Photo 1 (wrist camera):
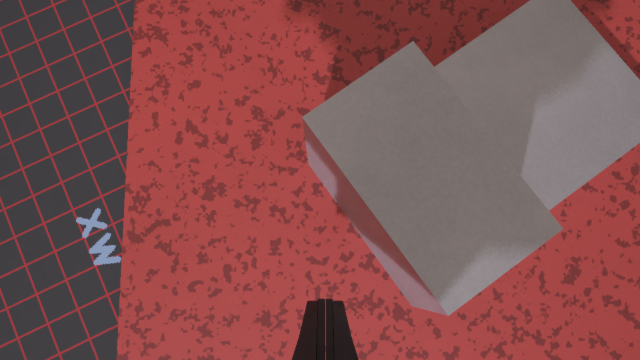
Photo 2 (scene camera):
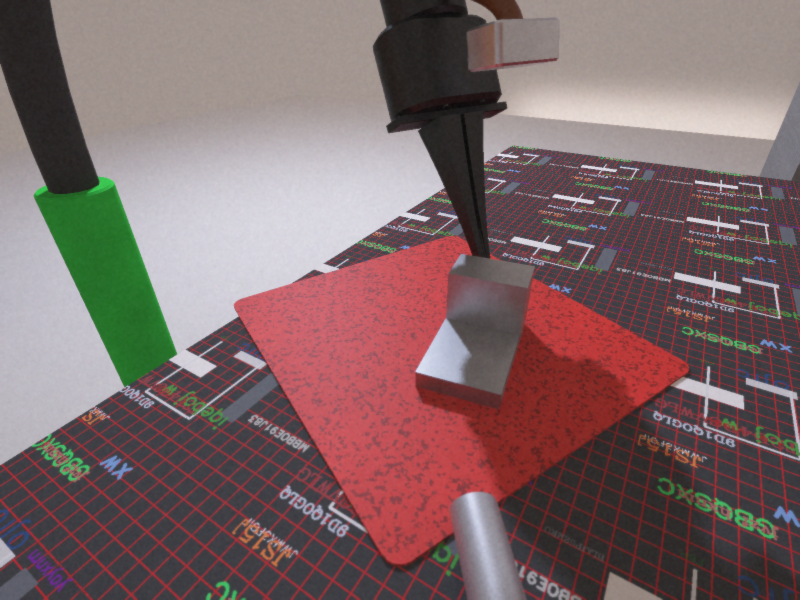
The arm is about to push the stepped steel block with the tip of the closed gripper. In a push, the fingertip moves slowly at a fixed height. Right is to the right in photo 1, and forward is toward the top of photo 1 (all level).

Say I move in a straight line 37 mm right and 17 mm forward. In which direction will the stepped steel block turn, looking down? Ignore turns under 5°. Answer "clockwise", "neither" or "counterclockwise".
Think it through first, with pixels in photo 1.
The push goes from (325, 311) to (466, 245).
In photo 1, it goes mostly right.
The center of mass is at (453, 162). Projected to the push's height, it's at (460, 155).
The push's line passes below the center of mass.
Pushing right, below the center of mass, turns it counterclockwise.
Answer: counterclockwise
